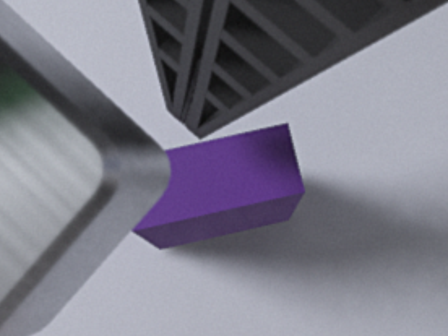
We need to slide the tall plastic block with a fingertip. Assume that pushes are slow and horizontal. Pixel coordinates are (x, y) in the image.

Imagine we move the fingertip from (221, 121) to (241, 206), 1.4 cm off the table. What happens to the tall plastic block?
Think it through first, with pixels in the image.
In the image, it goes mostly down.
The center of mass is at (215, 194). Projected to the push's height, it's at (217, 203).
The push's line passes right of the center of mass.
Pushing down, right of the center of mass, turns it clockwise.
Answer: It slides, and turns clockwise by about 40° (seen from above).
